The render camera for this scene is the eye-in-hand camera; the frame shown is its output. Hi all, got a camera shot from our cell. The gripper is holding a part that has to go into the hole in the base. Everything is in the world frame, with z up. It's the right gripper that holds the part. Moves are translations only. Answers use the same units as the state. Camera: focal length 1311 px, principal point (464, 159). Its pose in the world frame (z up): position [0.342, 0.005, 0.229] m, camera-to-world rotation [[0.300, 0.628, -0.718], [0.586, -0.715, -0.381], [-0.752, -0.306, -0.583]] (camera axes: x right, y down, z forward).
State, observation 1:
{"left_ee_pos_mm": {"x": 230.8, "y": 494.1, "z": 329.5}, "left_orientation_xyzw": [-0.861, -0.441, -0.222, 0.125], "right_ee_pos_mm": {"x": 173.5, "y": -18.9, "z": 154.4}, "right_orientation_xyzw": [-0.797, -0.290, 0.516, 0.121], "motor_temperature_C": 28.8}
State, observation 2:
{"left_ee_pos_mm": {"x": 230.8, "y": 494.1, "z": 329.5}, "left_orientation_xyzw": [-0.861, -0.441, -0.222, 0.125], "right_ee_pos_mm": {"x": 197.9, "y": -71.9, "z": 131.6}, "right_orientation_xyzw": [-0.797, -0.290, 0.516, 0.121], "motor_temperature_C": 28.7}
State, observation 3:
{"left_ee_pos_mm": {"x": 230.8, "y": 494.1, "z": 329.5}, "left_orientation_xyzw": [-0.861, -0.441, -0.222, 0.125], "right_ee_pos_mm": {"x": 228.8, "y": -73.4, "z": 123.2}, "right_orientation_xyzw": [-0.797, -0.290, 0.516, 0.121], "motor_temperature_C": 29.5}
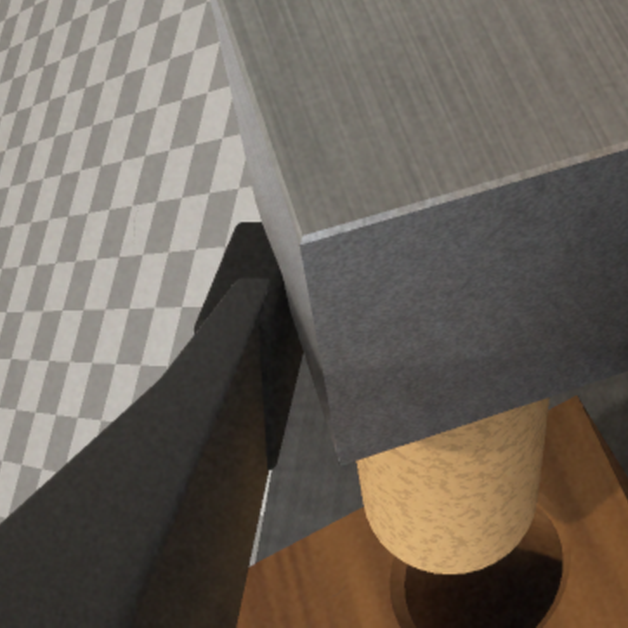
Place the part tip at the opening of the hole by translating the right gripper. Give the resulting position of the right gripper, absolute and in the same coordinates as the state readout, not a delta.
{"x": 231.9, "y": -87.5, "z": 107.2}
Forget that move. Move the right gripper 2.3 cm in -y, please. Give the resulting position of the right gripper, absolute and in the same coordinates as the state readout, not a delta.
{"x": 228.8, "y": -96.4, "z": 123.2}
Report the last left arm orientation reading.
[-0.861, -0.441, -0.222, 0.125]
